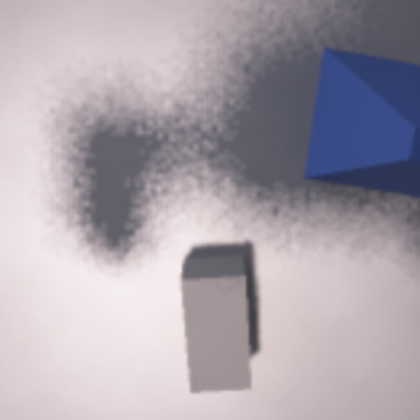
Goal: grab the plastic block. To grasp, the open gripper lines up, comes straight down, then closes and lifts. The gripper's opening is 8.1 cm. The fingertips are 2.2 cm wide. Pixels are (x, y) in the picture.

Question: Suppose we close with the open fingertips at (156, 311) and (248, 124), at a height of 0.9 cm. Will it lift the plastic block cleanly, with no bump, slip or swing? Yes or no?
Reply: No
